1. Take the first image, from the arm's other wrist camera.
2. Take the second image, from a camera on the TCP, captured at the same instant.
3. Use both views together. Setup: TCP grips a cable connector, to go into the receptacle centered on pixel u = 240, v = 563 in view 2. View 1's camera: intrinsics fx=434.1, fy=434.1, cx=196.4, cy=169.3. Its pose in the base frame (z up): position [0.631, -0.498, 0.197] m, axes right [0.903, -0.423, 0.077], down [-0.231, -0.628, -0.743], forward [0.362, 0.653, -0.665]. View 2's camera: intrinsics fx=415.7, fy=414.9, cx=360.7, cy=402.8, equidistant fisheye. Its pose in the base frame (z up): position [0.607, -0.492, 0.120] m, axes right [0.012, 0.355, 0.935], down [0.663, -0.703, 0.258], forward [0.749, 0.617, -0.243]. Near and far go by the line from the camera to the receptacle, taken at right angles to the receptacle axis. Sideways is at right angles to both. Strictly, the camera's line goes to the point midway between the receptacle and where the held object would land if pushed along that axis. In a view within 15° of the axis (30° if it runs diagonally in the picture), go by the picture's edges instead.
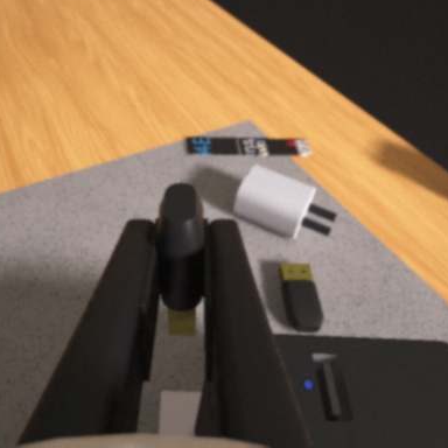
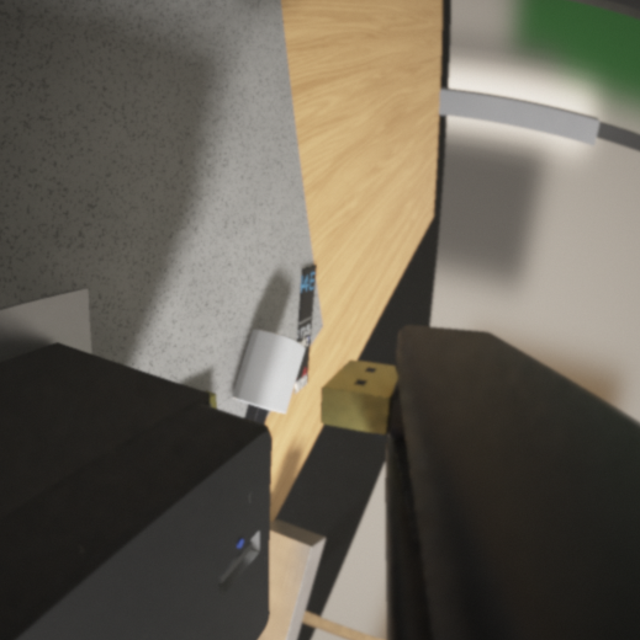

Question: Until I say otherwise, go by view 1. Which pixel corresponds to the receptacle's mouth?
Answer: [332, 385]

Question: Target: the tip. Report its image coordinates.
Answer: [183, 307]

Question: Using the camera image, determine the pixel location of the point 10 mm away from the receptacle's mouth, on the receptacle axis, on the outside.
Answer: [344, 368]

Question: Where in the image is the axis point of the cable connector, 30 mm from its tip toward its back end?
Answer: [180, 223]

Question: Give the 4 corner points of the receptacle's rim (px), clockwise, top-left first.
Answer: [312, 353], [338, 354], [354, 421], [325, 420]

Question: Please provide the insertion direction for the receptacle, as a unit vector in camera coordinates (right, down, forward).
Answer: [-0.08, 0.74, 0.67]

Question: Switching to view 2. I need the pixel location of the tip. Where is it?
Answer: [335, 388]

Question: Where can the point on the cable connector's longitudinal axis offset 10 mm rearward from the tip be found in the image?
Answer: [390, 397]

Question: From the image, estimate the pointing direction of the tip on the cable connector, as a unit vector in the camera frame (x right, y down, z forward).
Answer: [-0.96, -0.16, 0.21]

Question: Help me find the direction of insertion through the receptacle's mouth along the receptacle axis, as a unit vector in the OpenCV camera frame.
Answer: [-0.93, -0.26, 0.24]

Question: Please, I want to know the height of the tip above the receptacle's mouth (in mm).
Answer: 12 mm

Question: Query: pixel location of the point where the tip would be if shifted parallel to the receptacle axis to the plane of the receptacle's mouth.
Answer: [276, 372]

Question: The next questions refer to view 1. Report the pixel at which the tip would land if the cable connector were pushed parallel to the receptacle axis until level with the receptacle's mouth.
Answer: [180, 331]

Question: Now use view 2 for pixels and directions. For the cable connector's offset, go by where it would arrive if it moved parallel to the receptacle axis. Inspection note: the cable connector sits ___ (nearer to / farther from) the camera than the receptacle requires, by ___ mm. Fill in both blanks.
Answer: Nearer to, 15 mm

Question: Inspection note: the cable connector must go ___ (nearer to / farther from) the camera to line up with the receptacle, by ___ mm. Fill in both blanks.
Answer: Farther from, 15 mm

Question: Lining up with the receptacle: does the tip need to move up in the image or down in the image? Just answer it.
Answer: down

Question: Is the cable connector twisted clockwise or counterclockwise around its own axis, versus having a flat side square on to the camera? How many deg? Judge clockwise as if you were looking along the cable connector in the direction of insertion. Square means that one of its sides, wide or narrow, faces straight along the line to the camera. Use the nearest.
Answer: counterclockwise, 22°

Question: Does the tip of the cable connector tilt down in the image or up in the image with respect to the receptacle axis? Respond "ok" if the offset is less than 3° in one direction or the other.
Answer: down
